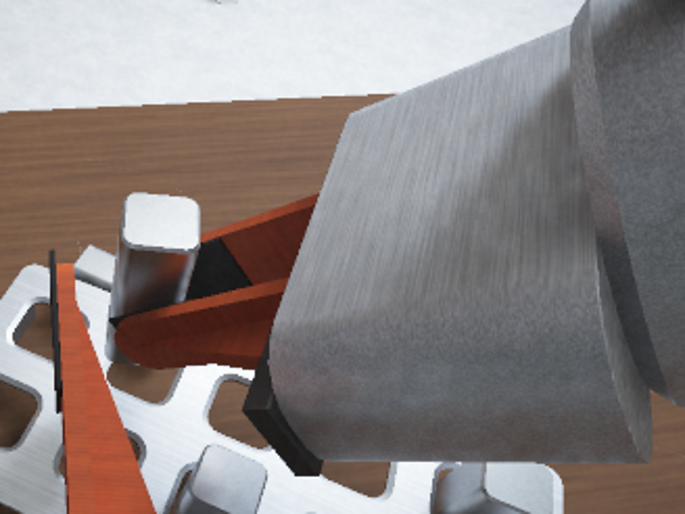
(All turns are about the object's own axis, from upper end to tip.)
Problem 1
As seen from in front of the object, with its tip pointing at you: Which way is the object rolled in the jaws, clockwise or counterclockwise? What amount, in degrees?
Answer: clockwise, 20 degrees

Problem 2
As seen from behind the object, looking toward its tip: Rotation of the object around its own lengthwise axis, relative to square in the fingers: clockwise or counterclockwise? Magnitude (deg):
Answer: counterclockwise, 20 degrees

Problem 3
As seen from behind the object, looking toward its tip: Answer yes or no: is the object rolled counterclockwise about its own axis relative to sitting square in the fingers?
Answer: yes

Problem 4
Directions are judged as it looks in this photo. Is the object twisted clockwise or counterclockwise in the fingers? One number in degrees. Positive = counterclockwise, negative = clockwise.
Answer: +20
